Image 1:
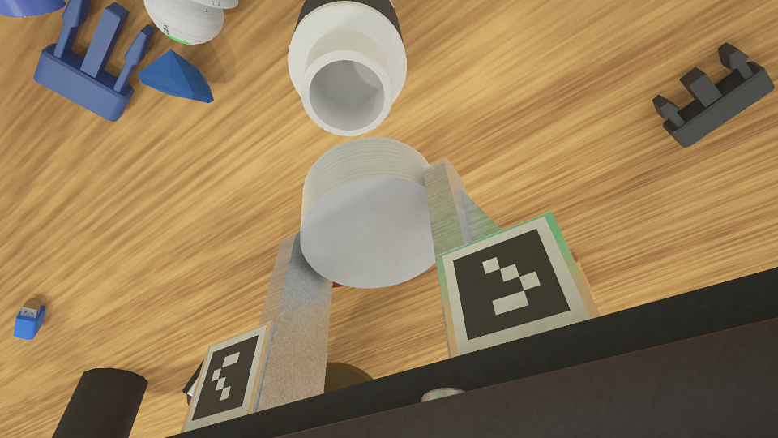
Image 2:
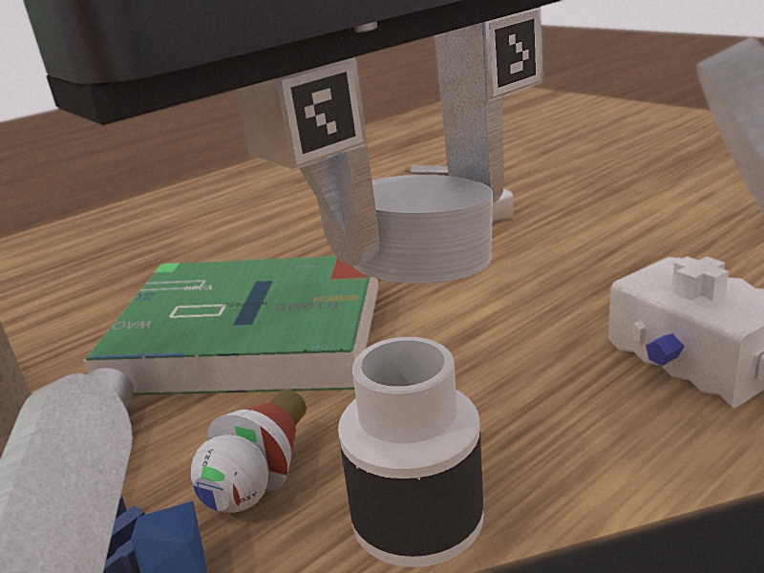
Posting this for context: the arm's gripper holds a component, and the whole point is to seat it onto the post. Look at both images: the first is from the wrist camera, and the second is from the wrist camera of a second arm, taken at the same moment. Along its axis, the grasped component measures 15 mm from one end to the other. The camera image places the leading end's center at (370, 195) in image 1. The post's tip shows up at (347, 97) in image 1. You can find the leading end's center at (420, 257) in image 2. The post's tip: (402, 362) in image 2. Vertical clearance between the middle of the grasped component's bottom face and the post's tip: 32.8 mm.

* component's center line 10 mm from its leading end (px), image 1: (374, 222)
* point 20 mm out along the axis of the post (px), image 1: (345, 136)
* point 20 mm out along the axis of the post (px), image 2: (396, 293)
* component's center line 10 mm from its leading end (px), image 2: (419, 215)
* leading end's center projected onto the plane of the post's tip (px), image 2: (429, 377)
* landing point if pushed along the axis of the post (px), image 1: (367, 123)

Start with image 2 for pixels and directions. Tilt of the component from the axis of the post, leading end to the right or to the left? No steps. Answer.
left

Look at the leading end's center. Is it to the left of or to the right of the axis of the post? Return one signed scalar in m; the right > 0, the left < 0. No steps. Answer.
0.0064

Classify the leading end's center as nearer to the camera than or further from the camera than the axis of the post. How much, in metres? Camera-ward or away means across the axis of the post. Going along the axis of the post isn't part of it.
nearer, 0.0079 m

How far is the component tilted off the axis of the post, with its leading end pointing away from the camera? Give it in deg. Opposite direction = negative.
-5

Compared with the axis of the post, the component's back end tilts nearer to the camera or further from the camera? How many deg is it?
further, 5°

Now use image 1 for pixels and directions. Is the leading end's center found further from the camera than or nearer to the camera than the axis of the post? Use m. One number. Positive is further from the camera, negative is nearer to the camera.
0.0082
